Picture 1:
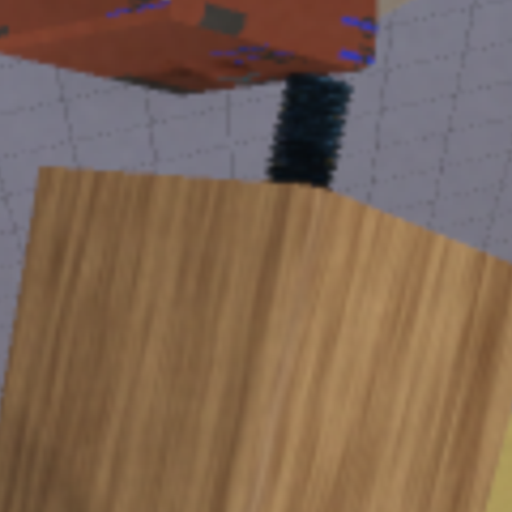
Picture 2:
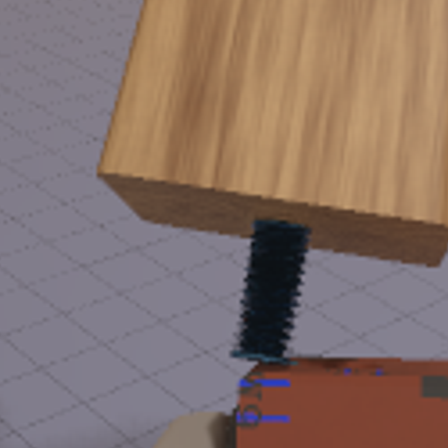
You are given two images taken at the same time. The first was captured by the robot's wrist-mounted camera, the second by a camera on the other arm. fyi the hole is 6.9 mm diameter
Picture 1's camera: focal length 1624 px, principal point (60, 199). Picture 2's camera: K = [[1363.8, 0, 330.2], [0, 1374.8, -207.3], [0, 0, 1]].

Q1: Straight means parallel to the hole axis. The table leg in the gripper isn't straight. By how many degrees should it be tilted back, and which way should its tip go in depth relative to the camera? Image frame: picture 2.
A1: 6°, tip away from the camera
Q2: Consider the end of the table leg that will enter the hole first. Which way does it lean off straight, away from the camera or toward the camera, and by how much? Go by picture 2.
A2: Toward the camera, 6°
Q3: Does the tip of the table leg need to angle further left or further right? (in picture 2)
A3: Further right
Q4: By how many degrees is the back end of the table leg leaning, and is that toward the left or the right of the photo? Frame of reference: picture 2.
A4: 8°, toward the right.
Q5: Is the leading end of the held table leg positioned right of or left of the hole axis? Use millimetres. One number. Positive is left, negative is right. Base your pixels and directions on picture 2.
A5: 7
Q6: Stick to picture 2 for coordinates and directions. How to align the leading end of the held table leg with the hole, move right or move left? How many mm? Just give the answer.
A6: Right, 7 mm
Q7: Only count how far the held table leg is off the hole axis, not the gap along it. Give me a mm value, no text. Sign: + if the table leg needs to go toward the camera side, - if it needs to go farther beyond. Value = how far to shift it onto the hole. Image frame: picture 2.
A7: -6
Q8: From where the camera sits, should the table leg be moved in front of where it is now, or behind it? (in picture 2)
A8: behind
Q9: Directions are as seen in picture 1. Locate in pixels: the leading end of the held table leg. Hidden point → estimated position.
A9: (319, 81)
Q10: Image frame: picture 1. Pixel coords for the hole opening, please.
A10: (204, 68)
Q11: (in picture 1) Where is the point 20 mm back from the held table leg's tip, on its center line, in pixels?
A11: (269, 316)
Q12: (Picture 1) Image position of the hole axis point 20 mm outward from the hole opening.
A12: (194, 308)
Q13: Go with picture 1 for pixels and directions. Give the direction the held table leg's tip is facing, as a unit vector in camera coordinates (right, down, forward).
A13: [0.22, -0.97, 0.11]
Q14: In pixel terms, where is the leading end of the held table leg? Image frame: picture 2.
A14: (260, 361)
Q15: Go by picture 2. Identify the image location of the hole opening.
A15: (340, 365)
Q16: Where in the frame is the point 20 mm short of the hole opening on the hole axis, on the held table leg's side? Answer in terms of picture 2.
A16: (343, 147)
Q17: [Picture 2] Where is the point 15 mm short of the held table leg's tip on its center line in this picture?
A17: (287, 192)
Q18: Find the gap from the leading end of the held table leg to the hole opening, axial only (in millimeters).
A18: 1 mm
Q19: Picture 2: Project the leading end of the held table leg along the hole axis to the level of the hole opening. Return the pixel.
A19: (260, 368)
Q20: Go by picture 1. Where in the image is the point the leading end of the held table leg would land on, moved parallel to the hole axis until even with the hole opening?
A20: (320, 74)
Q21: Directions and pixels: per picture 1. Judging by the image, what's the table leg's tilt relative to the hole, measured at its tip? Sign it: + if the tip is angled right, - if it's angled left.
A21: 10°
